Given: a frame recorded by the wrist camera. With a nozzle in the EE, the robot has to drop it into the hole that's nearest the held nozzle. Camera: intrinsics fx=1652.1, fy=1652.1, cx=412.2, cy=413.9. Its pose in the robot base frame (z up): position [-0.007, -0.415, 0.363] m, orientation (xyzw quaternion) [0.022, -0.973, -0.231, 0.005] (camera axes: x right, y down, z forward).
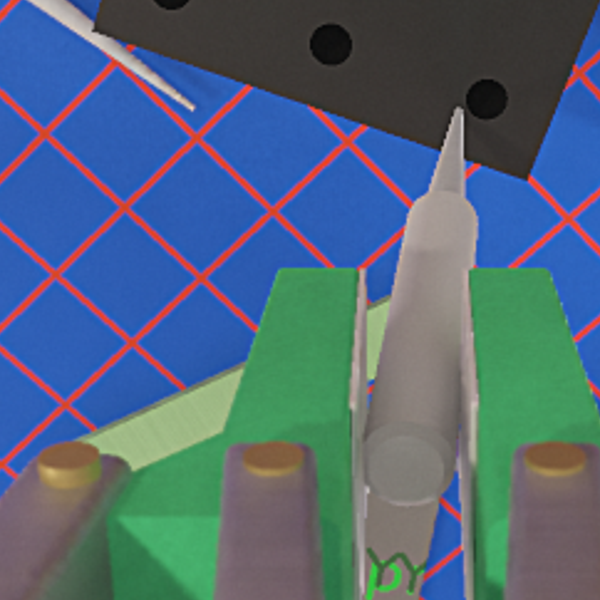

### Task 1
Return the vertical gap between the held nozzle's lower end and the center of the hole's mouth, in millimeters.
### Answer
0 mm

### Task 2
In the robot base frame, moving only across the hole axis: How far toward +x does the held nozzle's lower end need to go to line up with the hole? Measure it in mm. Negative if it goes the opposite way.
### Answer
-4

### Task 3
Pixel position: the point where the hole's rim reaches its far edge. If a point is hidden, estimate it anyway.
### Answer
(489, 119)

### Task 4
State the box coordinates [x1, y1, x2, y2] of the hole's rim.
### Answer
[465, 78, 507, 119]

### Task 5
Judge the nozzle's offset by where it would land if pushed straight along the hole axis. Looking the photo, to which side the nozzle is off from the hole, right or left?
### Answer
Left

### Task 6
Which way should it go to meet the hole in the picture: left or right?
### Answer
Right

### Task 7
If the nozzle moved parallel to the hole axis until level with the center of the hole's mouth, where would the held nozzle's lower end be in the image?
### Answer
(458, 110)

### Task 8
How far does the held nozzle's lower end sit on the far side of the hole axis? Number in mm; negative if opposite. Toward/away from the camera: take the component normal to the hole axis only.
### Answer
1

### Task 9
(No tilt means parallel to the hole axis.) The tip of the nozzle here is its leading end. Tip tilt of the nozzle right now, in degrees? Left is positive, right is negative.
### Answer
-4°

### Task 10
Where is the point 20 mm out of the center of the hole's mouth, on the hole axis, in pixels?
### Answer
(492, 139)

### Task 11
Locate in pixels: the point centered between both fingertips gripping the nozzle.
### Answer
(413, 371)

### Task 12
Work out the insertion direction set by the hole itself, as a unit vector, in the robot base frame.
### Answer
[0.00, 0.00, -1.00]

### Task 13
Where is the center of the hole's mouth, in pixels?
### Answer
(486, 99)

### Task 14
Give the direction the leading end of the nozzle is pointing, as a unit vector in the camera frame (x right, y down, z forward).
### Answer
[0.07, -0.45, 0.89]

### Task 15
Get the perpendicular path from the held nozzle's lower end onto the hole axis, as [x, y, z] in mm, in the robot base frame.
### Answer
[-4.1, -2.0, 0.0]

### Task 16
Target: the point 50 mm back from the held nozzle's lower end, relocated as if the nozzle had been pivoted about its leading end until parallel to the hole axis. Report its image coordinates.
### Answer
(468, 225)

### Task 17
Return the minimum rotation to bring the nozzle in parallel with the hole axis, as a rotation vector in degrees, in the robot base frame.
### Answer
[1, -4, 0]

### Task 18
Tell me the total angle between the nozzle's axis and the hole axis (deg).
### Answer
4 degrees
